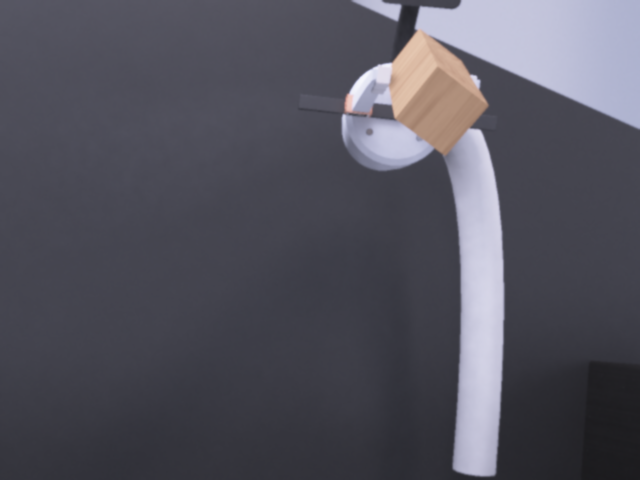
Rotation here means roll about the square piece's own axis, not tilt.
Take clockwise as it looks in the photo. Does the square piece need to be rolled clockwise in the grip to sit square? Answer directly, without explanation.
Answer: no

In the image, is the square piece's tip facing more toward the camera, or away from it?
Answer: toward
